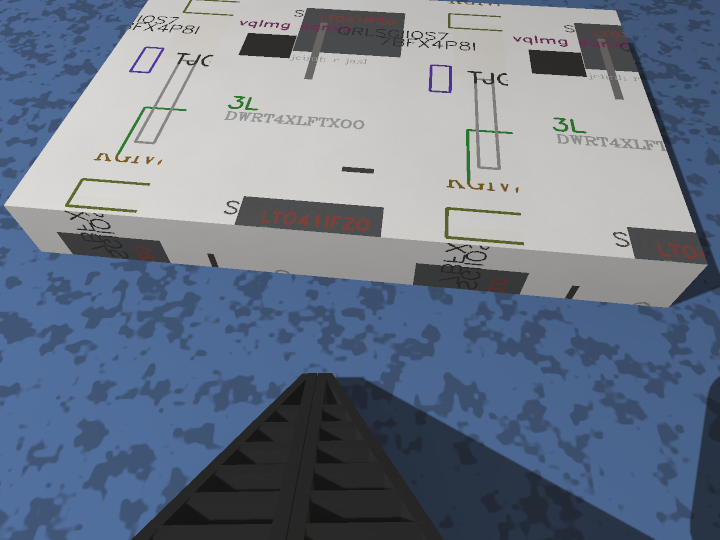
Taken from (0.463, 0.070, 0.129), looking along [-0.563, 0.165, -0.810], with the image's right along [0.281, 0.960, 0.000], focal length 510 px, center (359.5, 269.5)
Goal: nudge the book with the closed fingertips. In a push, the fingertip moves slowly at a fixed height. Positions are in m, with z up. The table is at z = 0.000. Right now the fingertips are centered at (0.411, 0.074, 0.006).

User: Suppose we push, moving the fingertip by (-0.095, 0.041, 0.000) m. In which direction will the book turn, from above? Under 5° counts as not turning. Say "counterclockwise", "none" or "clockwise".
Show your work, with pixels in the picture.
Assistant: The push goes from (318, 390) to (365, 128).
In the picture, it goes mostly up.
The center of mass is at (364, 115). Projected to the push's height, it's at (364, 127).
The push's line passes through the center of mass.
Pushing up, through the center of mass, slides it with almost no turn.
Answer: none
